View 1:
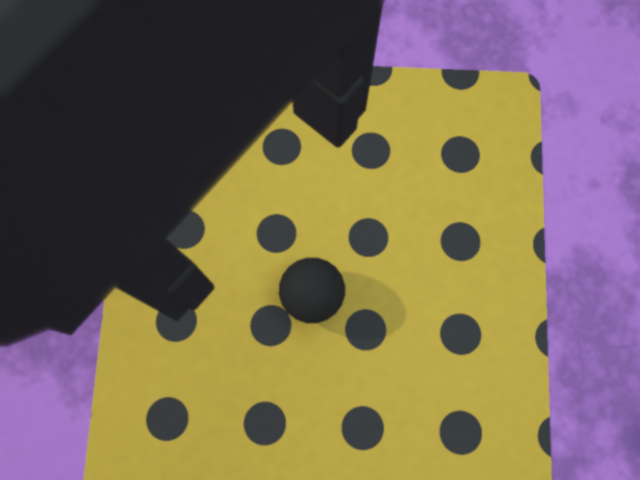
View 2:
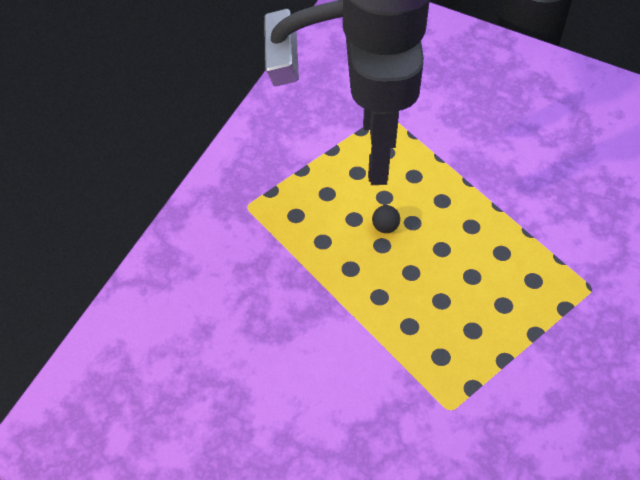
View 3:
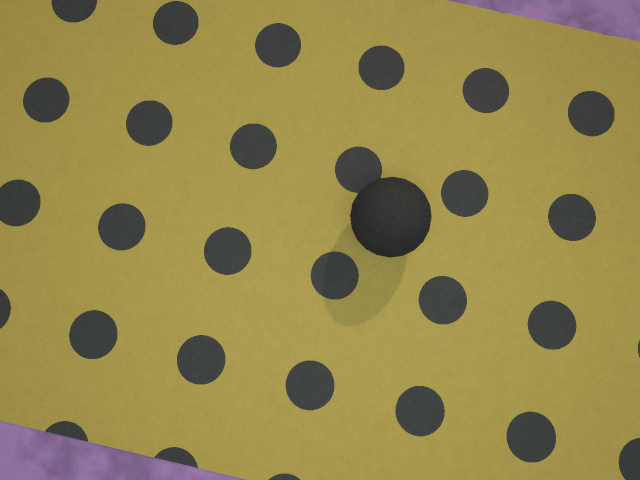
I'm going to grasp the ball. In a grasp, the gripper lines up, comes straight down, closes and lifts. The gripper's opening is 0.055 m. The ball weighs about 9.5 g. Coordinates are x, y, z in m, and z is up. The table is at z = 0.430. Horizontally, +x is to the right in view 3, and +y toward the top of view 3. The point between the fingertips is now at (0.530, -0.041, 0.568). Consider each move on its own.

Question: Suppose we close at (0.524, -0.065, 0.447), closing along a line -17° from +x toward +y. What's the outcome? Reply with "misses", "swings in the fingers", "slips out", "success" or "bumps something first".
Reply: success

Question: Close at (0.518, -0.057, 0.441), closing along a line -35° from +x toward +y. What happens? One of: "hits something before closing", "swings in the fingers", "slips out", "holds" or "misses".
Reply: holds
